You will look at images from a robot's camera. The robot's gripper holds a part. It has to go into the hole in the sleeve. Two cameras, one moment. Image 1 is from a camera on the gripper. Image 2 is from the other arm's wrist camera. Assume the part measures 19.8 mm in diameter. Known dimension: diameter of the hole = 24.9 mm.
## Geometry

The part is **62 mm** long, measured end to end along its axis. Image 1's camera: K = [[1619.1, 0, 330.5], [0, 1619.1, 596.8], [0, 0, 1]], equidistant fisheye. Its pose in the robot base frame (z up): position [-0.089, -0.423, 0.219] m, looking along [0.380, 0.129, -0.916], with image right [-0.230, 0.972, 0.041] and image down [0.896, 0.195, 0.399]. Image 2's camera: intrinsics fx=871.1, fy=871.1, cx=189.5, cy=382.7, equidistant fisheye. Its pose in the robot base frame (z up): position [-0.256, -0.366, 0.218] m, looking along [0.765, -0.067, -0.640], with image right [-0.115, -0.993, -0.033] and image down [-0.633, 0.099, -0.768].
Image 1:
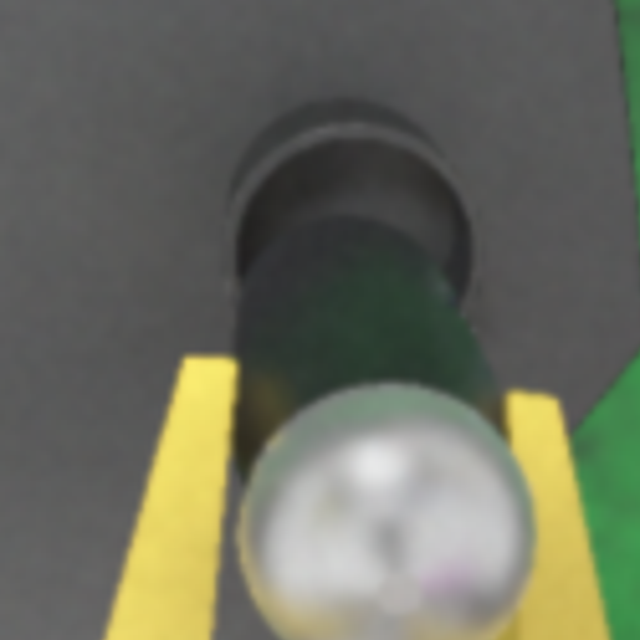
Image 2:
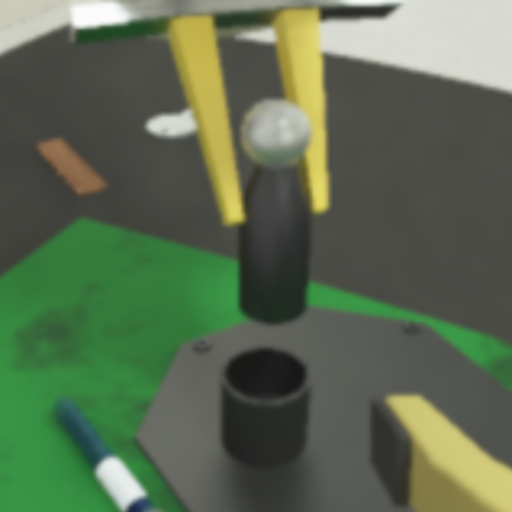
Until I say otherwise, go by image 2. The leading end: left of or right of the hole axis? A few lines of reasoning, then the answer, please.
Leading end at (272, 305), hole at (265, 373)
Gap along the axis ≈ 23.1 mm
Pushed straight in, it lands at (270, 368)
Its miss has a component of 4.6 px right
Scale that way ≈ 3.34 px/mm
Offset = 4.6 / 3.34 = 1.4 mm
Answer: Right

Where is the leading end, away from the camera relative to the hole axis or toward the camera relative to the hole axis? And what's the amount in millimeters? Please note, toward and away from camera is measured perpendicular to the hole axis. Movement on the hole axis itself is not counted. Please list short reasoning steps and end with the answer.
Leading end at (272, 305), hole at (265, 373)
Gap along the axis ≈ 23.1 mm
Pushed straight in, it lands at (270, 368)
Its miss has a component of 4.7 px away from the camera
Scale that way ≈ 2.11 px/mm
Offset = 4.7 / 2.11 = 2.2 mm
Answer: Away, 2.2 mm
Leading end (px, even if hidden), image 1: (344, 321)
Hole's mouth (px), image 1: (354, 255)
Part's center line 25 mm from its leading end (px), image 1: (361, 400)
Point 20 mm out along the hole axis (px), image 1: (366, 298)
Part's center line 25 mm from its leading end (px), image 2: (274, 228)
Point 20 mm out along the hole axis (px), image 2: (267, 318)
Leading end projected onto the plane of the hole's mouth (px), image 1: (333, 268)

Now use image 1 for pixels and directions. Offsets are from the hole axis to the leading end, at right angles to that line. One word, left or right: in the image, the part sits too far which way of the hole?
left
